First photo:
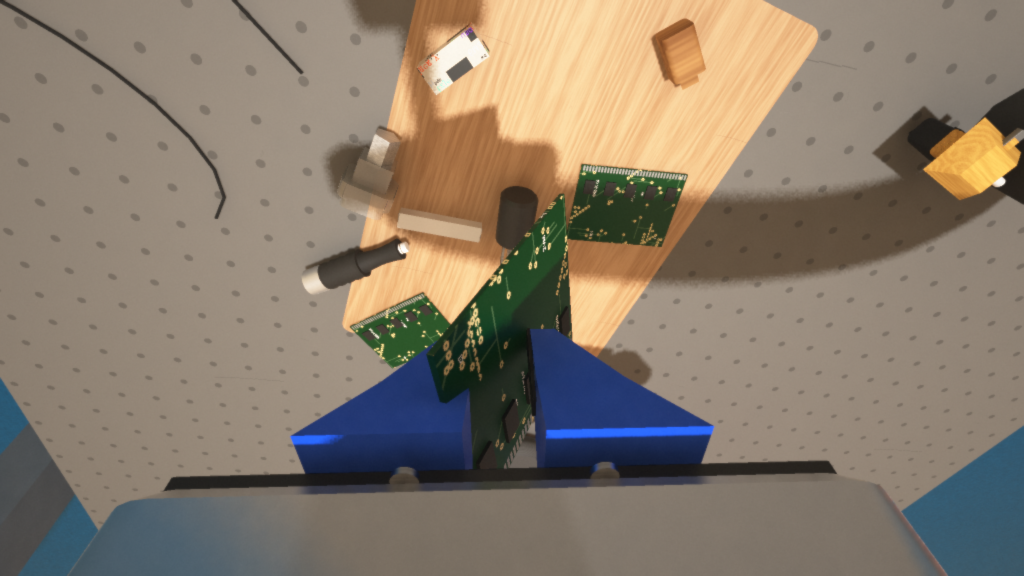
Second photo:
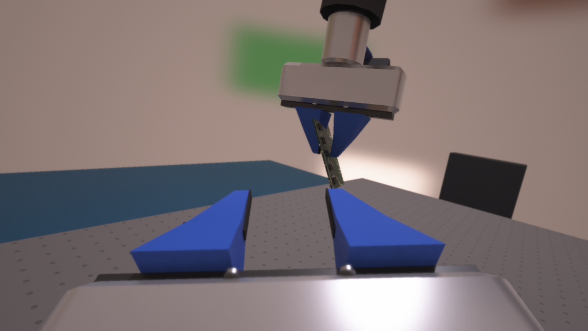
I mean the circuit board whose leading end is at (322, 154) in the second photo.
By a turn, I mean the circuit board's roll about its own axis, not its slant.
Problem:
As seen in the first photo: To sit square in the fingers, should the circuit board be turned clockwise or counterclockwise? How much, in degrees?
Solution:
26° counterclockwise

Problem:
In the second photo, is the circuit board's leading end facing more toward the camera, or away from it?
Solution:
toward

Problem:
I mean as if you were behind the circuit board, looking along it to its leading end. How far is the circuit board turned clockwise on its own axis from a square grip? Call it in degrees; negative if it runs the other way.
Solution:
26

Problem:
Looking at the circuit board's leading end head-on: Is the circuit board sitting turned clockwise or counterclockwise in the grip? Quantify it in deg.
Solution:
26° counterclockwise

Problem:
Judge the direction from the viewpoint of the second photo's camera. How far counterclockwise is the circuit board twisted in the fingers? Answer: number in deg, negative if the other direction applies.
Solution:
26
